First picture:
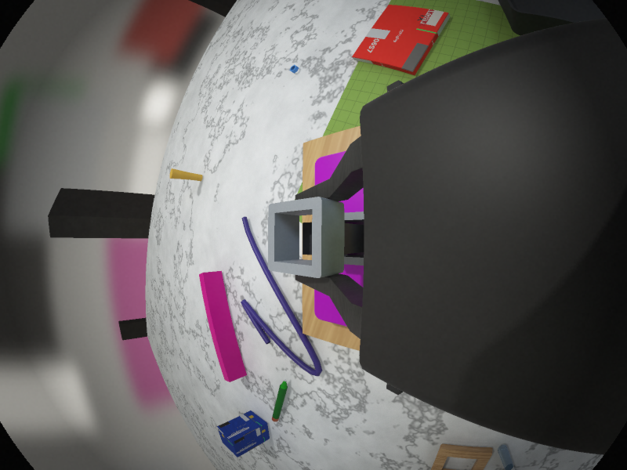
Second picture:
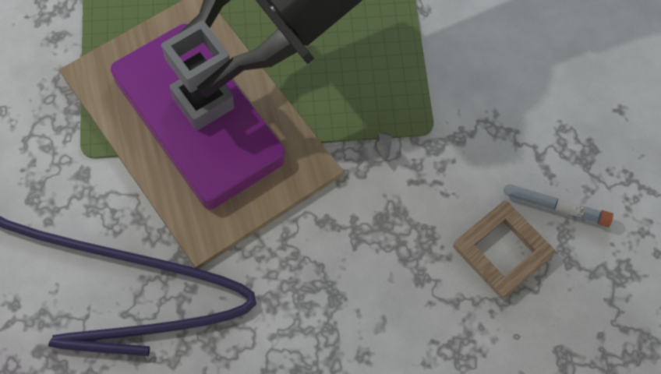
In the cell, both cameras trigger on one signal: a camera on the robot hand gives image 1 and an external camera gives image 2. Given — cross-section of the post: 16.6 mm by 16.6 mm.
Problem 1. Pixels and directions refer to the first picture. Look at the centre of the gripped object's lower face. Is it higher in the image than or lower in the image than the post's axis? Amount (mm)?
0.6 mm higher
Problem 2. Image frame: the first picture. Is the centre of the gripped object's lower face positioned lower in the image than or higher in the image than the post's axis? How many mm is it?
0.6 mm higher
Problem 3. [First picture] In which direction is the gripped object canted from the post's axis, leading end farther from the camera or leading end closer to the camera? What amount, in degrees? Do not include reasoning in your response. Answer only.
0 degrees
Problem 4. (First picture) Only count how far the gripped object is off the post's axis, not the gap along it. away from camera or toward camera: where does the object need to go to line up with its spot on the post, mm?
away from camera, 2.2 mm
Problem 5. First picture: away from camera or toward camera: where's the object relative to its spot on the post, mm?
toward camera, 2.2 mm
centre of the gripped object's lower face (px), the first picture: [316, 237]
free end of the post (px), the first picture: [315, 238]
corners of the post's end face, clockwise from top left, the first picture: [302, 222], [328, 221], [328, 256], [302, 254]
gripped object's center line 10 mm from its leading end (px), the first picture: [302, 237]
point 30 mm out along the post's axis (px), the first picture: [268, 238]
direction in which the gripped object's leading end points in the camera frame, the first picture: [0.63, 0.01, 0.78]
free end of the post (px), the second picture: [196, 67]
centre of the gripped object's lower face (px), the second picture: [198, 63]
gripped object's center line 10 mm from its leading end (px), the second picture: [196, 55]
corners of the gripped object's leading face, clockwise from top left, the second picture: [164, 58], [205, 34], [232, 68], [190, 93]
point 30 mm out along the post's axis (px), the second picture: [191, 42]
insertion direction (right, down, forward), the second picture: [-0.03, 0.39, 0.92]
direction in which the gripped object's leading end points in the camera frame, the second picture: [-0.02, 0.39, 0.92]
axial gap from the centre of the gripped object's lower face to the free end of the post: 1.7 mm
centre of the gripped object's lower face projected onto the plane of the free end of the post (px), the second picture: [198, 64]
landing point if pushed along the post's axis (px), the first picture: [318, 237]
